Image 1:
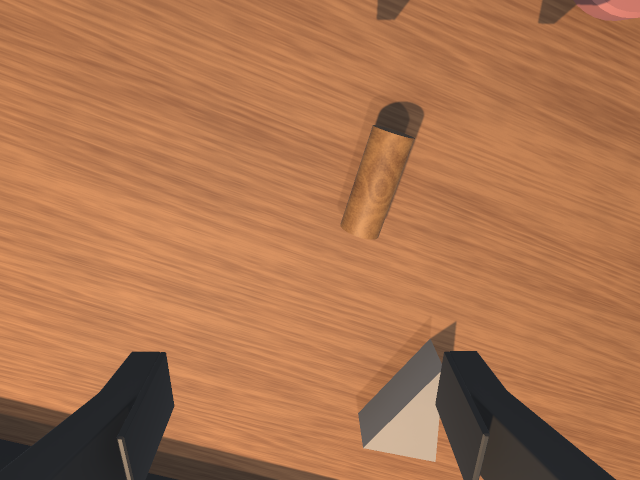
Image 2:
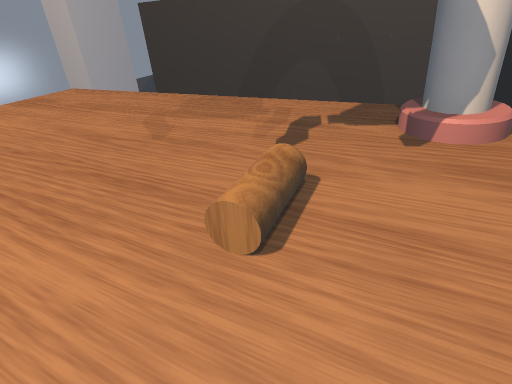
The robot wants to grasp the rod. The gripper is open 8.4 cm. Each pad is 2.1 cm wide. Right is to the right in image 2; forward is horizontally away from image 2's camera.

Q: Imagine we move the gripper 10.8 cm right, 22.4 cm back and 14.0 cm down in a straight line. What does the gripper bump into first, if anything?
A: Nothing
